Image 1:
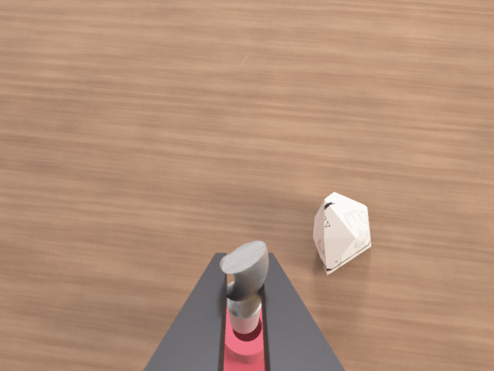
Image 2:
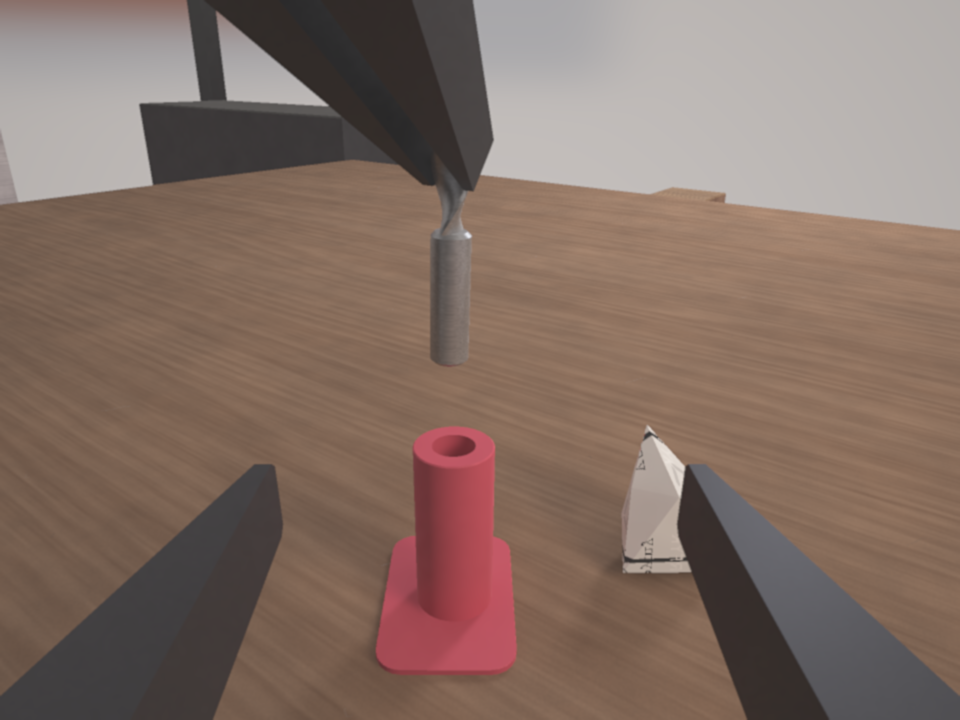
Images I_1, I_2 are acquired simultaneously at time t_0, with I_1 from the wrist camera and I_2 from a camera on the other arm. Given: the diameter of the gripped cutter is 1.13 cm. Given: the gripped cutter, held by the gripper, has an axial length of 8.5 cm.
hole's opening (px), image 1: x=246, y=325
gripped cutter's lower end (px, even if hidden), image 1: x=244, y=319
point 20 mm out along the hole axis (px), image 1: x=245, y=318
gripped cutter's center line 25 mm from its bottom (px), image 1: x=244, y=307
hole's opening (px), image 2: x=453, y=445
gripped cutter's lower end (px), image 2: x=449, y=360
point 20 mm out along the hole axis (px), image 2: x=453, y=387
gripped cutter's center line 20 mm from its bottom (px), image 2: x=450, y=295
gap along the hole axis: 29.2 mm
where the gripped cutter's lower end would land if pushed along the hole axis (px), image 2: x=449, y=447
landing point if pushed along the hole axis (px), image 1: x=245, y=329

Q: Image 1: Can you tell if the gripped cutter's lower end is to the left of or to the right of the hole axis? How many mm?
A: 0.5 mm left

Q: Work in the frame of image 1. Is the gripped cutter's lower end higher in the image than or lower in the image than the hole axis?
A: lower

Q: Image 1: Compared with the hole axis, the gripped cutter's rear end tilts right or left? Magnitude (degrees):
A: 1° right

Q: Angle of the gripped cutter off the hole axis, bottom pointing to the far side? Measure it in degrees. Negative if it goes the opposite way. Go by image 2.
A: 1

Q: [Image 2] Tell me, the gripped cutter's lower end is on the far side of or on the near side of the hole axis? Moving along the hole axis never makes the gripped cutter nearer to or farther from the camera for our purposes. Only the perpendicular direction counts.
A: near side

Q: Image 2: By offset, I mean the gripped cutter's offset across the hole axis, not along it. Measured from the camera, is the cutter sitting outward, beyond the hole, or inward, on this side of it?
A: Inward
